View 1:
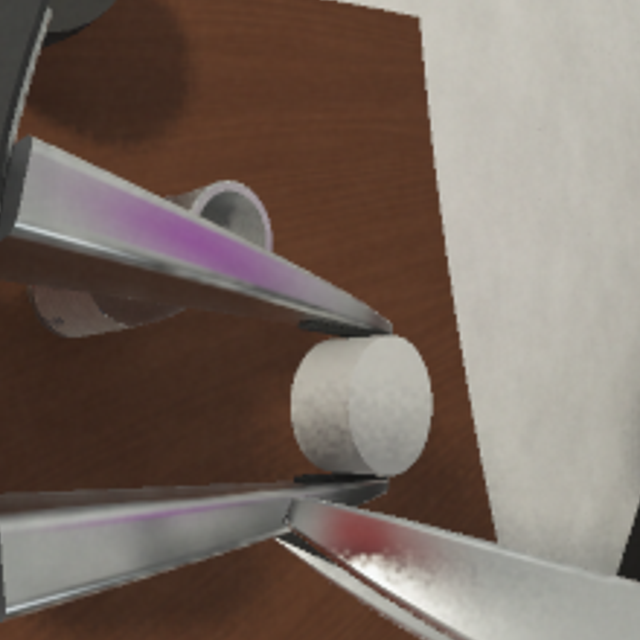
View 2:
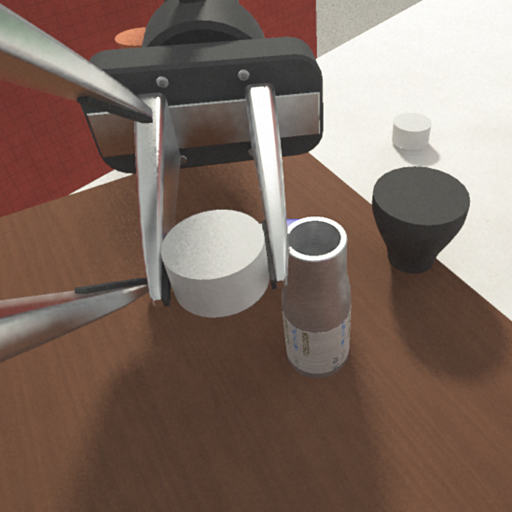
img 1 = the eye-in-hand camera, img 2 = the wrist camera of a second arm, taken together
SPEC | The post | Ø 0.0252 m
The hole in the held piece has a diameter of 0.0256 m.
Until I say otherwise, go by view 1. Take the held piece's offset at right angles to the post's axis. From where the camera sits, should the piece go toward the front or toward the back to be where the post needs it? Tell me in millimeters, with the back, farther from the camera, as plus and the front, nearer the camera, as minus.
-17.6 mm
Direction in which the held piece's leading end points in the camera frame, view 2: [0.00, 0.74, 0.67]
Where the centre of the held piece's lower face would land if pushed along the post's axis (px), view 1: (301, 406)
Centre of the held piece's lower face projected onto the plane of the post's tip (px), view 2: (227, 302)
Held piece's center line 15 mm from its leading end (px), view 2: (214, 246)
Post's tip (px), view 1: (232, 238)
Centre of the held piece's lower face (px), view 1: (335, 405)
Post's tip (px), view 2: (314, 237)
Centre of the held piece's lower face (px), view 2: (222, 280)
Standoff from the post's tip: 11.0 mm
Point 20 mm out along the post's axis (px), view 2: (313, 196)
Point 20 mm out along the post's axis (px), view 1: (297, 223)

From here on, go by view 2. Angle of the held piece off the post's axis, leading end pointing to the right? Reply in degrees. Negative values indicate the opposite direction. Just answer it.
0

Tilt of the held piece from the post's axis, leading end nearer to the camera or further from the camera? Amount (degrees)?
0 deg
